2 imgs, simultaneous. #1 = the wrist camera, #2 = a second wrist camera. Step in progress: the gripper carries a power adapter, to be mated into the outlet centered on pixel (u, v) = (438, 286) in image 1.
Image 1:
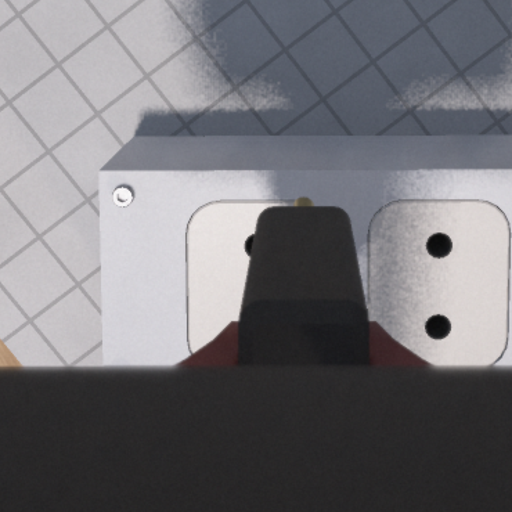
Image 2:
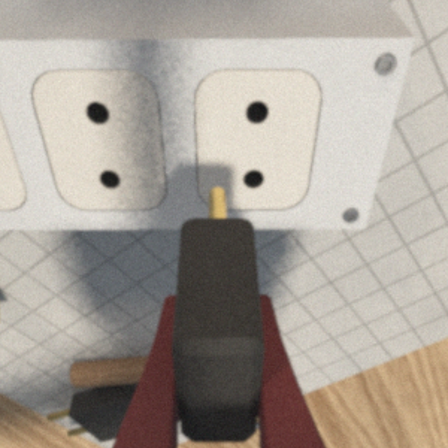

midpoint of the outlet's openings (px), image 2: (104, 148)
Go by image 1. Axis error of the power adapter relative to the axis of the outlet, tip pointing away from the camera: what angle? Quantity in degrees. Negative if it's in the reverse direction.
-0.1
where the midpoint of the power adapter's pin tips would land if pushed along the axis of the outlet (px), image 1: (303, 226)
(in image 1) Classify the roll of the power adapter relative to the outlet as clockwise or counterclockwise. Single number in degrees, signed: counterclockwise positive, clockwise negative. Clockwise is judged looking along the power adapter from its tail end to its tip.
0.0
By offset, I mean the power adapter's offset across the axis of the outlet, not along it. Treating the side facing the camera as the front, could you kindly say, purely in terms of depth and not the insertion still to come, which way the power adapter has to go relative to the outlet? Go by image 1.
Toward the back
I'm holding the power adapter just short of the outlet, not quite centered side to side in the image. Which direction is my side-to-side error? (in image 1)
Leftward.
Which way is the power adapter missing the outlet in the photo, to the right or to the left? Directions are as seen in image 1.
It's missing it to the left.
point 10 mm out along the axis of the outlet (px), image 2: (97, 167)
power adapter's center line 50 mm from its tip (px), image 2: (218, 372)
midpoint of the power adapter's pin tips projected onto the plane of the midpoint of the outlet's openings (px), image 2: (217, 193)
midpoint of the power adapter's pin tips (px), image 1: (303, 252)
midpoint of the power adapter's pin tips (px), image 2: (217, 224)
